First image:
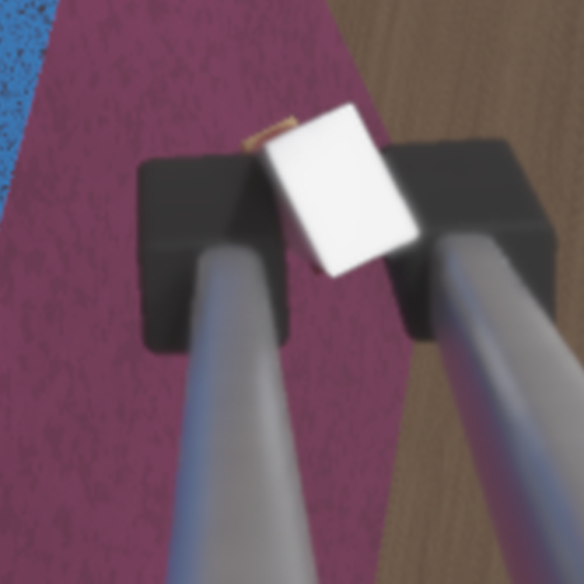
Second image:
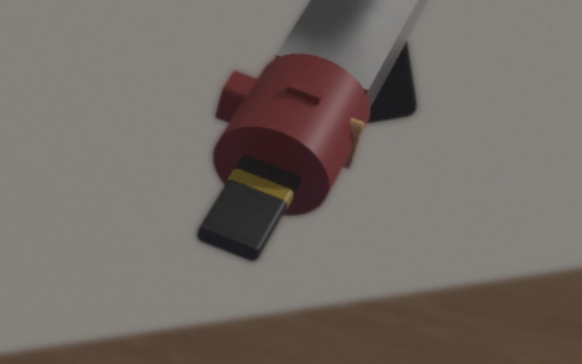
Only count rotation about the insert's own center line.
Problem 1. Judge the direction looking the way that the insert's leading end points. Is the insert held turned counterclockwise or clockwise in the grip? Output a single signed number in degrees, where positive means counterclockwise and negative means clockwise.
23
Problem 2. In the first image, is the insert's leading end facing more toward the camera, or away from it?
Away
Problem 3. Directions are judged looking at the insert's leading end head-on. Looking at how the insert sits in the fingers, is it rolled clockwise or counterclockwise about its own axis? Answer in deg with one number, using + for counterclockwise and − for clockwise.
-23
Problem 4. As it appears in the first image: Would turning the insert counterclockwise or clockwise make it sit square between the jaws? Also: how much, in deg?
23° clockwise
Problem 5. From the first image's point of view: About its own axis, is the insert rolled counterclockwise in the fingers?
Yes
